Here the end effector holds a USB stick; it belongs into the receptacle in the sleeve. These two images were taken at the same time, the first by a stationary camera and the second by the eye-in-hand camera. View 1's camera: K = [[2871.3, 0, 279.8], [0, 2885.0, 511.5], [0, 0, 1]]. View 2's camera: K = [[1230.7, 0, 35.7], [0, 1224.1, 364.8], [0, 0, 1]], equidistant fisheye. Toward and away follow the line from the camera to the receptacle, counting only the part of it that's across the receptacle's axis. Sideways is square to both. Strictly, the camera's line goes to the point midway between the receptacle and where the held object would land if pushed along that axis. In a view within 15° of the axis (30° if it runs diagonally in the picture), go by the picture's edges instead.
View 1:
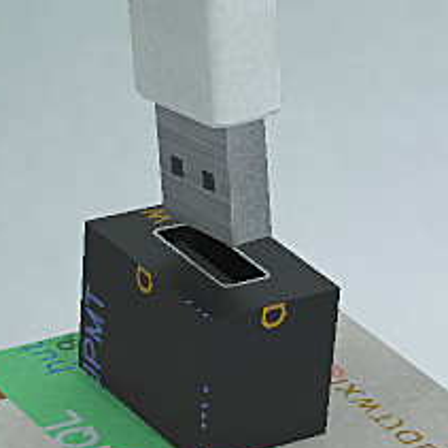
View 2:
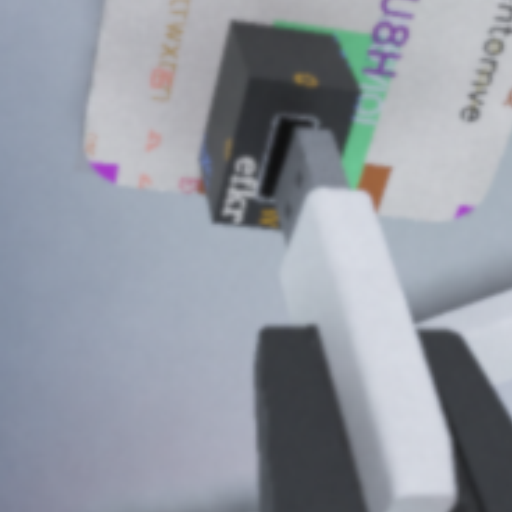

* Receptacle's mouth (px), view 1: [211, 253]
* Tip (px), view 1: [217, 225]
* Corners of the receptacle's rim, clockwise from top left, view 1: [154, 232], [197, 222], [268, 276], [225, 286]
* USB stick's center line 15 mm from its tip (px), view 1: [205, 71]
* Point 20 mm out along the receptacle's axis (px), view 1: [225, 56]
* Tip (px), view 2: [301, 164]
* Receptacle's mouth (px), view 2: [285, 159]
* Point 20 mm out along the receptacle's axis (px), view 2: [315, 254]
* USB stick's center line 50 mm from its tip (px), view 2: [400, 510]
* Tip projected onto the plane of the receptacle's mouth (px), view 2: [295, 147]
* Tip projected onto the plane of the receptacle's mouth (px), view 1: [214, 263]
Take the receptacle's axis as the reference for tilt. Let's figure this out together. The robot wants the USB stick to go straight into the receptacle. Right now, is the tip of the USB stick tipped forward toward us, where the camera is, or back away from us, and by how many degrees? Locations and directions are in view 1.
Forward toward us, 4.8 degrees.
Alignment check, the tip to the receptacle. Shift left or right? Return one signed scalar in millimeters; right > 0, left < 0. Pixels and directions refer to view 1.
-0.4
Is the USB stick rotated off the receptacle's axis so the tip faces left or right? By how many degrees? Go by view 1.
Right, 8.0°
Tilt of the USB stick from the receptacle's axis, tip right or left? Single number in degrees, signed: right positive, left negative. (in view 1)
8.0
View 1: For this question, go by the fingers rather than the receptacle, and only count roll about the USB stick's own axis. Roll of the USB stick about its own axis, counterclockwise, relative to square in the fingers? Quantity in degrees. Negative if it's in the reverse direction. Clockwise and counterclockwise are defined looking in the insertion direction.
-6.0
